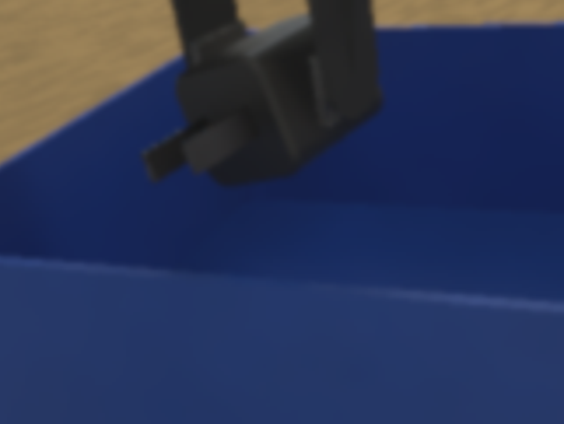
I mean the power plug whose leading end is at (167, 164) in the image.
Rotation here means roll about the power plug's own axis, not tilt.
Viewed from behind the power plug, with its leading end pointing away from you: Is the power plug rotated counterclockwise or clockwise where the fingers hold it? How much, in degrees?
clockwise, 18 deg
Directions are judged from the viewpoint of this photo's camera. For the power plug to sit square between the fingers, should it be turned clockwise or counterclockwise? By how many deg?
clockwise, 18 deg
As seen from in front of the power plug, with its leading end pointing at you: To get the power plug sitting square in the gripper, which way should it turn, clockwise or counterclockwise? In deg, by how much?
clockwise, 18 deg
